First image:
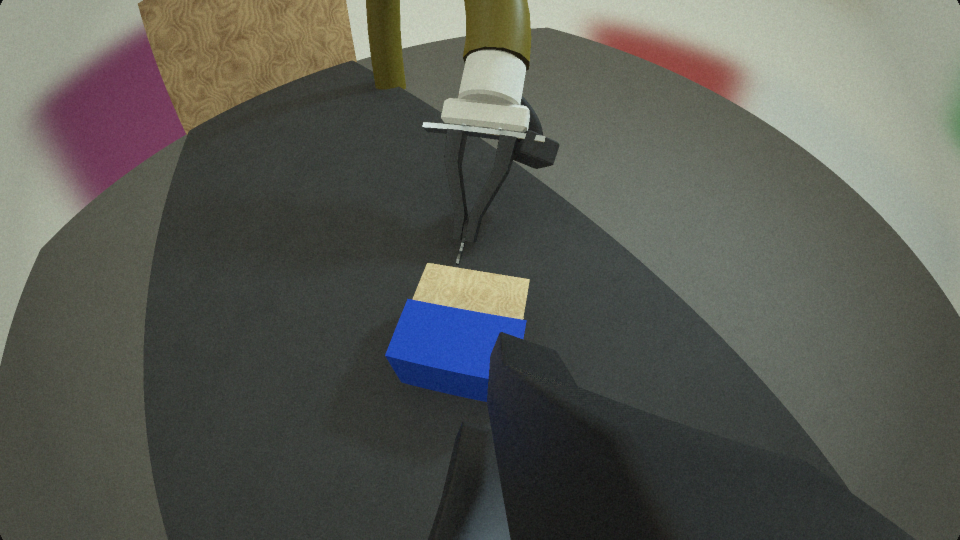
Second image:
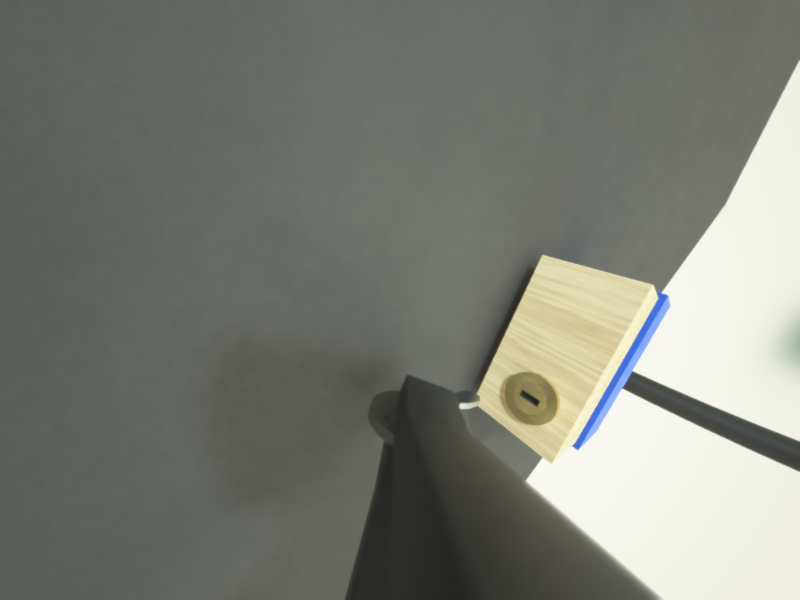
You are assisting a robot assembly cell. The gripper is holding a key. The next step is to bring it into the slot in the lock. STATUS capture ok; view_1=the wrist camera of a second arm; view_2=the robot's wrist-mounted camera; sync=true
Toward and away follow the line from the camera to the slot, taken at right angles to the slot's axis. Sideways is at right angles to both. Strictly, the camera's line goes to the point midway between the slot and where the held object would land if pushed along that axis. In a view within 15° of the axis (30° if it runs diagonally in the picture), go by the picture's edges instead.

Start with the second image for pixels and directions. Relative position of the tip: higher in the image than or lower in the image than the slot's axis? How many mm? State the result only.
higher, 5.7 mm
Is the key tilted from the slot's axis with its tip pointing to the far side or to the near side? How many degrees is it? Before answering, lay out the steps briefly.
If it were straight, the key would be seen about 31° from end-on
It's seen about 33° from end-on
Its rear end leans 33 - 31 = 2° to the far side, so its tip points to the near side
Answer: near side, 2°
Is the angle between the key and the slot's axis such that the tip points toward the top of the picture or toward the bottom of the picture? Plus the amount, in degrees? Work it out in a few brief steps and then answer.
Tip at (476, 397)
50 mm back along its center line: (378, 426)
If it were straight, that would be at (381, 419)
The difference has a component of 5.5 px toward the bottom of the picture
At about 3.99 px/mm, that's 5.5 / 3.99 = 1.4 mm
Its rear end leans asin(1.4 / 50) = 2° that way, so its tip points toward the top of the picture
Answer: up, 2°
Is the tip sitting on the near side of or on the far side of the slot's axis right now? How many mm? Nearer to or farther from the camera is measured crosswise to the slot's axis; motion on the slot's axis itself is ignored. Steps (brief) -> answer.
The second image: tip at (476, 397), slot at (529, 398)
The first image: tip at (457, 264), slot at (454, 277)
Let g be the gap along the axis, d the offset away from the second image's camera, and s the offset downward in the second image
s ≈ -5.7 mm
In the second image it looks 18.2 mm out along the axis: 0.38 g + 0.92 d + 0.05 s = 18.2
In the first image it looks 12.0 mm out along the axis: 0.82 g - 0.48 d + 0.33 s = 12.0
Solving: g = 23.1 mm, d = 10.5 mm
Answer: far side, 10.5 mm
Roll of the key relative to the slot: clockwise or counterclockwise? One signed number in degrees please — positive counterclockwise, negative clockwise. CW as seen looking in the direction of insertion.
2
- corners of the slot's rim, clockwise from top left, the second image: (522, 389), (540, 401), (537, 407), (519, 395)
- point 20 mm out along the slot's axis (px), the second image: (509, 404)
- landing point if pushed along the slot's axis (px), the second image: (502, 390)
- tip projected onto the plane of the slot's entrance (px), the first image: (450, 285)
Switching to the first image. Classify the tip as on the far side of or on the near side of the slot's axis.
far side
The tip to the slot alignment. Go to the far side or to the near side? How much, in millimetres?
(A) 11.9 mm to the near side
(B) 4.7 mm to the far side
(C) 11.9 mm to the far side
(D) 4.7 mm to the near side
A
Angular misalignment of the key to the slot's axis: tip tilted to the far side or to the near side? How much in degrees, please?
near side, 1°
